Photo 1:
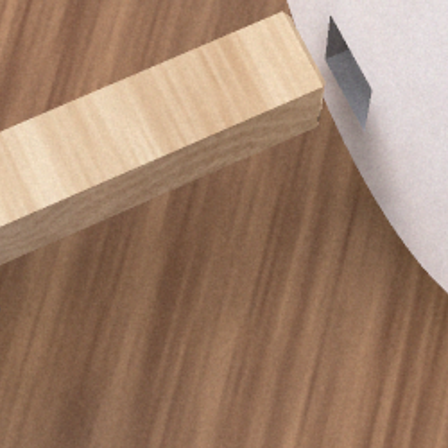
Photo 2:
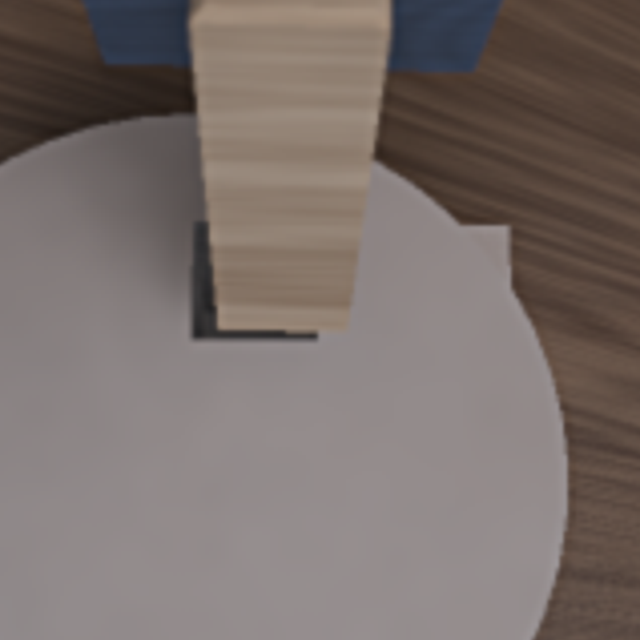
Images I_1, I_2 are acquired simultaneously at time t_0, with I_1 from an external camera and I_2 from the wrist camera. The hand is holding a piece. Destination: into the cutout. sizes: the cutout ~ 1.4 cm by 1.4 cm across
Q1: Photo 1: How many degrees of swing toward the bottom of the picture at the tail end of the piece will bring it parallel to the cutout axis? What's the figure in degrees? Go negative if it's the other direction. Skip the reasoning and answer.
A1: 0
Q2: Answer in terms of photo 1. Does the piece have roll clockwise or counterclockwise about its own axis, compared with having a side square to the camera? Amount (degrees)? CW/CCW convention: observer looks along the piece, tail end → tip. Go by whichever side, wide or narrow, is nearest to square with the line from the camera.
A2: 24° counterclockwise
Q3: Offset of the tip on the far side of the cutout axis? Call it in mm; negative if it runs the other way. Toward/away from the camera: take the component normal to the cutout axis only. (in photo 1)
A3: 0.4
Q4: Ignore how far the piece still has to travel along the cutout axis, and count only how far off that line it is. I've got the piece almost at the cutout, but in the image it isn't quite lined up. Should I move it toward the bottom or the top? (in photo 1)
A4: bottom
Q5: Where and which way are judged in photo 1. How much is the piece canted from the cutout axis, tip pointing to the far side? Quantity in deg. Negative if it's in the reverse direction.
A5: 0
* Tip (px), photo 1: [305, 67]
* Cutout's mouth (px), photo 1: [347, 74]
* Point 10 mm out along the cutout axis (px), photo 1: [289, 99]
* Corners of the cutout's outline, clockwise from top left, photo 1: [330, 14], [372, 89], [364, 131], [324, 59]
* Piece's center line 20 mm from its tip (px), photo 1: [188, 118]
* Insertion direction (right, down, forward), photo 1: [0.90, -0.41, 0.11]
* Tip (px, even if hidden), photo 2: [284, 273]
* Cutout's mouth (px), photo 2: [254, 280]
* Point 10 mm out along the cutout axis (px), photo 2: [253, 250]
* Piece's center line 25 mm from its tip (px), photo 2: [286, 186]
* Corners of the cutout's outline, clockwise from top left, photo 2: [193, 222], [316, 222], [317, 340], [190, 340]
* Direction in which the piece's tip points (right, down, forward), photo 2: [0.00, 0.23, 0.97]
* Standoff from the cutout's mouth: 5.7 mm
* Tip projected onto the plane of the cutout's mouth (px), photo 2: [284, 289]
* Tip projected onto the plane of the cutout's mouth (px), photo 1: [338, 53]
